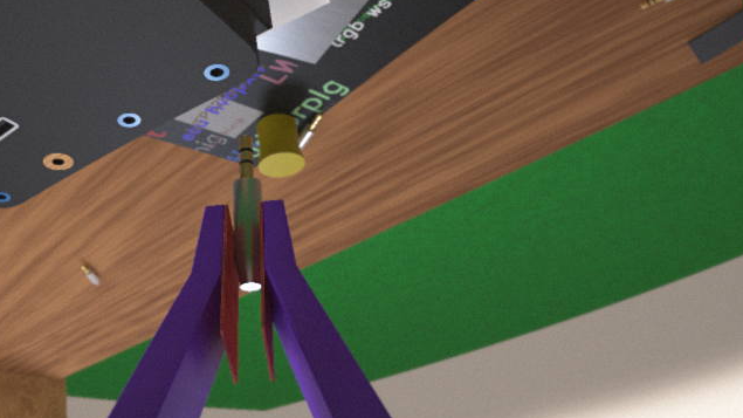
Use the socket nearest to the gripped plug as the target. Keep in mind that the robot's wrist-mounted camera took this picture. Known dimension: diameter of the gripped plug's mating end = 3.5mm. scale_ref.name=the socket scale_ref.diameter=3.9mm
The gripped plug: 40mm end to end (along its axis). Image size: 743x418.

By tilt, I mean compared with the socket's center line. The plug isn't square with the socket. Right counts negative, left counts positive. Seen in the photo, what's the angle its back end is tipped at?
3°
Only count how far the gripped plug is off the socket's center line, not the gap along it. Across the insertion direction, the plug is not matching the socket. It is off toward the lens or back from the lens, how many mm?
Toward the lens, 1 mm.
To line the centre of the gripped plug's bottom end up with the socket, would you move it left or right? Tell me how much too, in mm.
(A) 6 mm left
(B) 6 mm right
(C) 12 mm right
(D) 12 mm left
A
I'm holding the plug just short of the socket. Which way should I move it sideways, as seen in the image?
Left.
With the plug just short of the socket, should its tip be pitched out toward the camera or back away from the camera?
Out toward the camera
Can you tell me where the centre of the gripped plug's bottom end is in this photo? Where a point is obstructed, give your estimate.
x=245, y=137
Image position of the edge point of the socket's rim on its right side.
x=223, y=71
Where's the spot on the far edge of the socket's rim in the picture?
x=217, y=76
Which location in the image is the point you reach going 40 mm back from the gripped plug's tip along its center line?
x=250, y=285
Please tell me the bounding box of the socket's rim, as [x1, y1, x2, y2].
[209, 67, 223, 77]
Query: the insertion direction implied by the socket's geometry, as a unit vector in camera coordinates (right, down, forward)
[-0.11, -0.92, 0.37]
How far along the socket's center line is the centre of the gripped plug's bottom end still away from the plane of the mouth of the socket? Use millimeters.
23 mm
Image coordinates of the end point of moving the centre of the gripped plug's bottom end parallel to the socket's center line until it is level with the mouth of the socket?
x=238, y=68
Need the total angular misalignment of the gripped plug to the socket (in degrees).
4°
